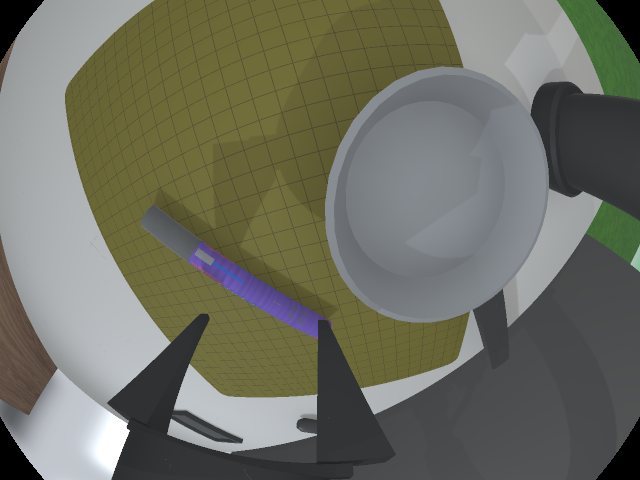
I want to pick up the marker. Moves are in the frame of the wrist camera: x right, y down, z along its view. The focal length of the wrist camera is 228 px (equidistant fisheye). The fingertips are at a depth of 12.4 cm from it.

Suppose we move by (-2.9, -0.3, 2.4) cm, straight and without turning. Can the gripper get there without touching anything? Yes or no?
No
